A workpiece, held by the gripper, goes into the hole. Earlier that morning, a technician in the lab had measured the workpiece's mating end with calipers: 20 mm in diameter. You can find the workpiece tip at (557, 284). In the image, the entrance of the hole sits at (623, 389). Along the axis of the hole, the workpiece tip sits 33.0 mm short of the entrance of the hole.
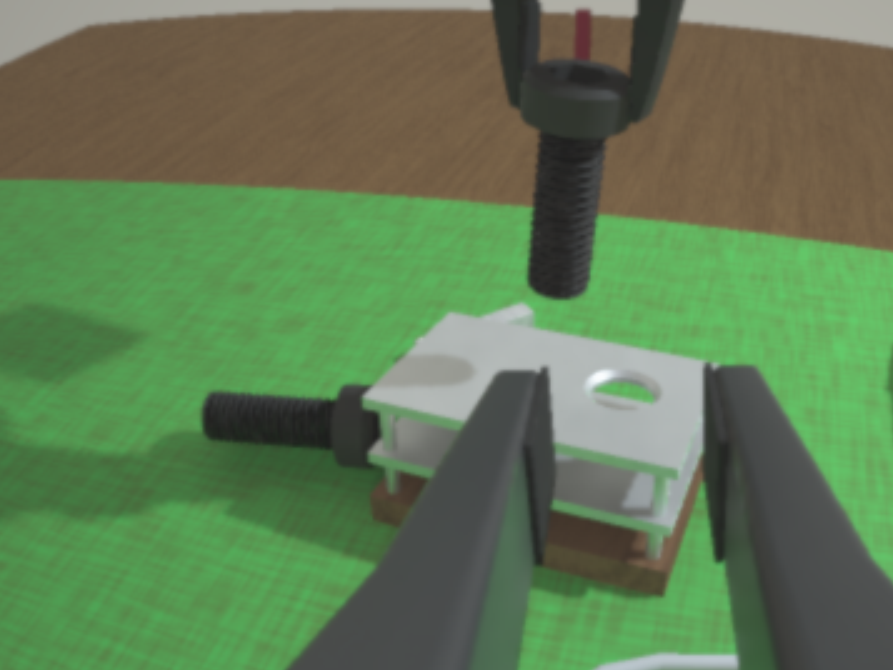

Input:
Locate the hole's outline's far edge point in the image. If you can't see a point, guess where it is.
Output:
(622, 372)
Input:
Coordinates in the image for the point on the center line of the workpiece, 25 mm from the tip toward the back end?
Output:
(564, 214)
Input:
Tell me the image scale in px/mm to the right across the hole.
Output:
3.1
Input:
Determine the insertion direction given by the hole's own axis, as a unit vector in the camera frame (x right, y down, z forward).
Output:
[-0.05, 0.85, 0.52]
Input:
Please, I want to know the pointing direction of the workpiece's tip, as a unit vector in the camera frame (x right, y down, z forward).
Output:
[-0.11, 0.77, 0.63]
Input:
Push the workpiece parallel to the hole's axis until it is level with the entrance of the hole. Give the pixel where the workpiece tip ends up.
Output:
(554, 374)
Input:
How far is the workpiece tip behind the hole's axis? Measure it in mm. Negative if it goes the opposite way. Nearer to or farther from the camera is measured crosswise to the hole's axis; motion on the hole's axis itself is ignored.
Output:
6.8
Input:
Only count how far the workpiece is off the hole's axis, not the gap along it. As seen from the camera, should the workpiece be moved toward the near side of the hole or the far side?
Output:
near
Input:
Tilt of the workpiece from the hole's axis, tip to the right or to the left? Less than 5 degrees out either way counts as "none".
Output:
none
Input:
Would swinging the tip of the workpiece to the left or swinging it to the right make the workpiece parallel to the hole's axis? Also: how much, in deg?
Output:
Right, 3 degrees
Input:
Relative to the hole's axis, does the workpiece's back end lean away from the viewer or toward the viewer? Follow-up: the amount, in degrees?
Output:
Toward, 8 degrees
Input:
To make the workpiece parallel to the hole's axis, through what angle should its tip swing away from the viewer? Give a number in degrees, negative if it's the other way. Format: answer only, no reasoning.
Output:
-8
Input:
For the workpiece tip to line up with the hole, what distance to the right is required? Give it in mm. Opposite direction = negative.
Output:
22.8
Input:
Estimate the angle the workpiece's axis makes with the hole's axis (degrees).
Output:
8 degrees
